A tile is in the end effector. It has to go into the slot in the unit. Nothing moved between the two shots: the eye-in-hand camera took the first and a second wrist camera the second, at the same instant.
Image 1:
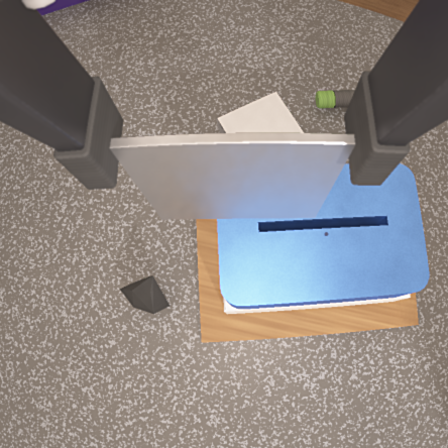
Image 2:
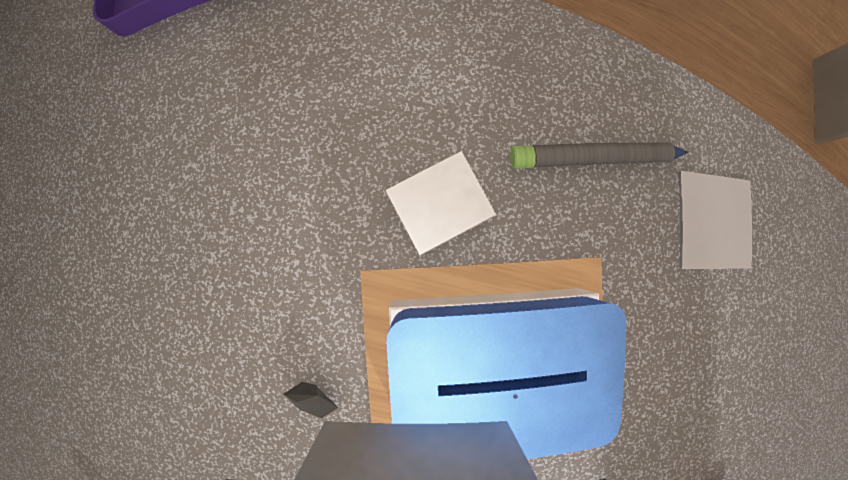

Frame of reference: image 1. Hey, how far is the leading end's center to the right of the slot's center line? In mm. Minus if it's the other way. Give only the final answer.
-38
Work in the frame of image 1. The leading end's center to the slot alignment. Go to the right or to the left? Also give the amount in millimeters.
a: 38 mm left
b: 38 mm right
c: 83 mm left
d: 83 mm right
b
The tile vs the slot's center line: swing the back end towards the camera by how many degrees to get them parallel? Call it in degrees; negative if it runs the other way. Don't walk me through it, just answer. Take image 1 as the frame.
0
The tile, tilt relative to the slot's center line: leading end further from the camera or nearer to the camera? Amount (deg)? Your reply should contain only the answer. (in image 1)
0°
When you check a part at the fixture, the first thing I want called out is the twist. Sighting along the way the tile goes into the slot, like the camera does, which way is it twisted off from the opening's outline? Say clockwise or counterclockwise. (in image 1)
clockwise
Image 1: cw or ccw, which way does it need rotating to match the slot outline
ccw
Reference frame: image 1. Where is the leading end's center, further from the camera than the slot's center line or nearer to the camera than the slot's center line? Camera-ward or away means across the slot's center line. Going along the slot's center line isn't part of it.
nearer
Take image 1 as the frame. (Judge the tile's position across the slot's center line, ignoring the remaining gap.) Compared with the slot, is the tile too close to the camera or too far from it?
Too close
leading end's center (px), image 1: (238, 215)
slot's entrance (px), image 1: (325, 223)
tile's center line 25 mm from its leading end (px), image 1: (236, 195)
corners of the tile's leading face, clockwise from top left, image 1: (162, 213), (314, 211), (314, 218), (162, 219)
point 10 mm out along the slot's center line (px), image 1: (328, 217)
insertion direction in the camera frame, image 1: [0.00, 0.20, 0.98]
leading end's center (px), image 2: (416, 427)
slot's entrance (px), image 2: (515, 384)
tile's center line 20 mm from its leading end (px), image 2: (416, 454)
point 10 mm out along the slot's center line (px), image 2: (521, 392)
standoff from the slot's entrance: 30 mm
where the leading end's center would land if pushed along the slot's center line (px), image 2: (415, 397)
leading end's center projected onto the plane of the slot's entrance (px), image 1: (239, 232)
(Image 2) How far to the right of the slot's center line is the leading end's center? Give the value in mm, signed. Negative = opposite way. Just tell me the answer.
-40
